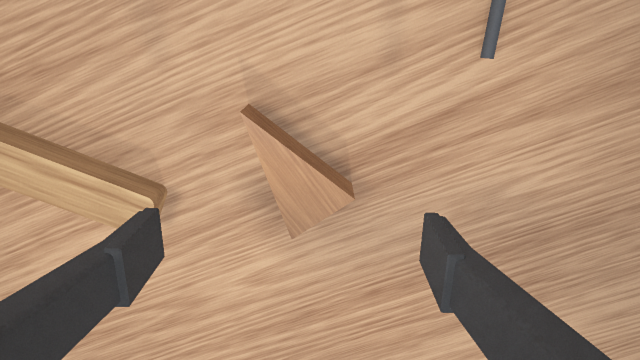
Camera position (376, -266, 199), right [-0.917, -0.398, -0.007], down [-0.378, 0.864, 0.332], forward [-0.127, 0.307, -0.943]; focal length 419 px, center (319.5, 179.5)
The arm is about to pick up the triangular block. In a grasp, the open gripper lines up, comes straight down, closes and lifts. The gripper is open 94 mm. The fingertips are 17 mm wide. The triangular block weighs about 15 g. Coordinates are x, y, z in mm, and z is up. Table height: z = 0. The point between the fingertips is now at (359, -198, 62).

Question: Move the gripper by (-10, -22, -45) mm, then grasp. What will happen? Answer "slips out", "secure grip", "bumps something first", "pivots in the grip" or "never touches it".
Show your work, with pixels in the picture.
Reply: Open fingertips: (234, 155) and (442, 159)
Their height above the table: 18 mm
Way in: clear.
The fingers overlap it by 5 mm from their tips.
Width at the pads: 21 mm
Once gripped, the pads press on it about 15° from head-on.
Weight: about 15 g
Center of mass: (298, 177), 13 mm horizontally from the middle of where it's gripped
The pads can hold that.
Answer: secure grip
